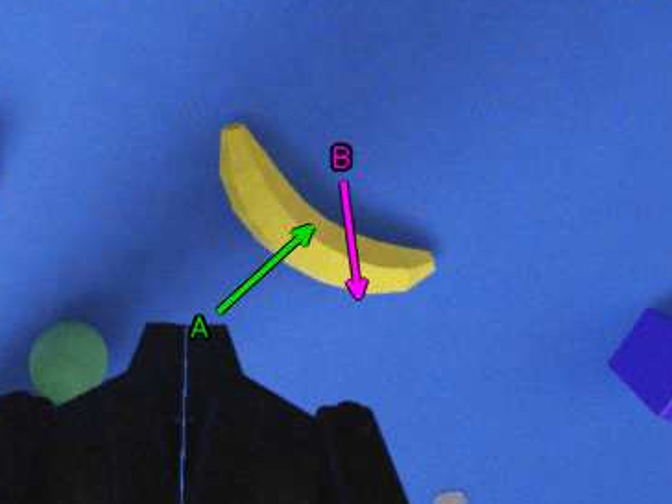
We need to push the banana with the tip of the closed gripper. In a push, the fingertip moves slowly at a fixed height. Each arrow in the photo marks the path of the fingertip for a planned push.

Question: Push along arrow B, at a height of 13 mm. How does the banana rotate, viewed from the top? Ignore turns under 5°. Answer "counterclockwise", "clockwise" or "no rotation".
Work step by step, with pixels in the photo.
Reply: The push goes from (343, 183) to (358, 296).
In the photo, it goes mostly down.
The center of mass is at (313, 232).
The push's line passes right of the center of mass.
Pushing down, right of the center of mass, turns it clockwise.
Answer: clockwise
